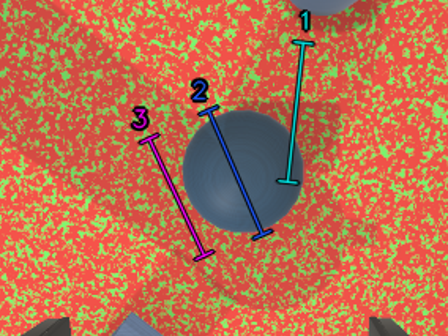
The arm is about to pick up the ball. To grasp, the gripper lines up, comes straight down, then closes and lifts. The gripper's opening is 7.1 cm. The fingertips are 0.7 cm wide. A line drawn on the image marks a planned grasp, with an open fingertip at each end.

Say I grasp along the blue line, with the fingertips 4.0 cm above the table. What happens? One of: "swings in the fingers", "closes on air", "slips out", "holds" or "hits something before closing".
holds
